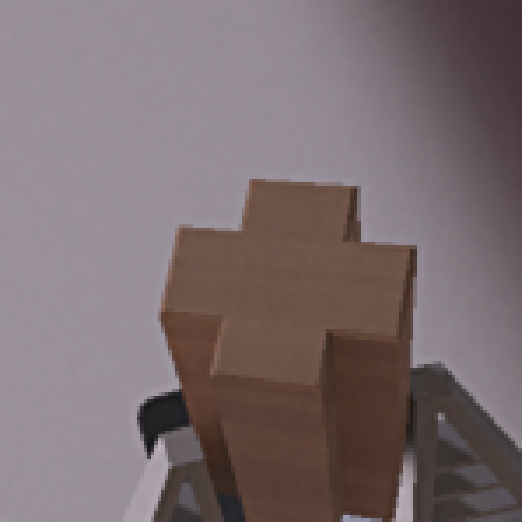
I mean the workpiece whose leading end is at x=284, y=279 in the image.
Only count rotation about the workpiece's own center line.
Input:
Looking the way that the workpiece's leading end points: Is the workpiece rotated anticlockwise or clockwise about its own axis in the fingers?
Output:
Anticlockwise
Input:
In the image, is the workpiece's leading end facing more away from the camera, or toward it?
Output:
Toward
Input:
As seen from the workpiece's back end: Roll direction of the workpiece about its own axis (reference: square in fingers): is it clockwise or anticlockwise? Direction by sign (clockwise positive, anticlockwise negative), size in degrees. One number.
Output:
-26
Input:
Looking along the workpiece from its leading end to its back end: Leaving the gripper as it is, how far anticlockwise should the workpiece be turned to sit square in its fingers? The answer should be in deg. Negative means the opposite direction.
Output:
+26
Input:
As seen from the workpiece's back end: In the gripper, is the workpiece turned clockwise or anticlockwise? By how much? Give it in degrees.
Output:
Anticlockwise, 26 degrees
